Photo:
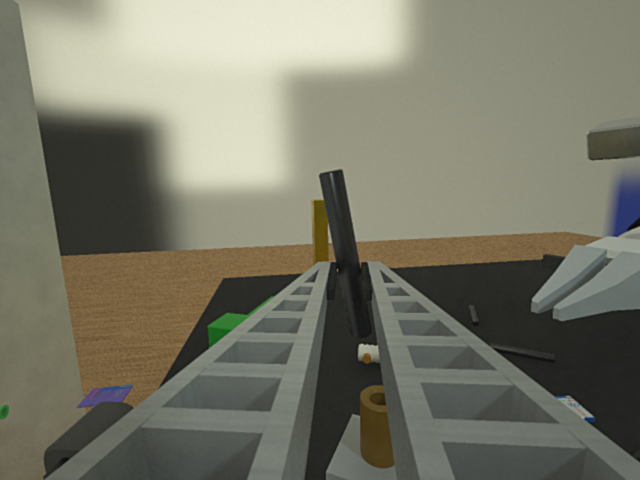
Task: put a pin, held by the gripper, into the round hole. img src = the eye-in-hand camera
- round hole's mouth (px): (380, 397)
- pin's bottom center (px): (361, 333)
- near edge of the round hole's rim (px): (380, 404)
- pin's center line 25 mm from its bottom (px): (350, 274)
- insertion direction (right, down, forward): [0.03, 0.99, 0.17]
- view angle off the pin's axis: 60.3°
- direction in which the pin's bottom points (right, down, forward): [0.20, 0.96, 0.22]
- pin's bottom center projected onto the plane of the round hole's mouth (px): (361, 409)
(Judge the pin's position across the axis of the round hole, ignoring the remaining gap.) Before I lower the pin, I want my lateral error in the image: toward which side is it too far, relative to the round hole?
The left.
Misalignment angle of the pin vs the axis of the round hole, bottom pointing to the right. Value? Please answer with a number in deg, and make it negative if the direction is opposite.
+9.3
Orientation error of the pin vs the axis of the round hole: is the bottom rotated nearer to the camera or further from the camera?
further
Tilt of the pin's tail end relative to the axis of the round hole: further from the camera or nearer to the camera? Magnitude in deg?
4.7° nearer
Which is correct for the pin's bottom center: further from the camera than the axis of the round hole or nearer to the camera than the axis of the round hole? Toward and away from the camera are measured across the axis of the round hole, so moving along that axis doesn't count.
nearer
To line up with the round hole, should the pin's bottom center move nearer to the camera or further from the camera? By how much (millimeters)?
8.9 mm further
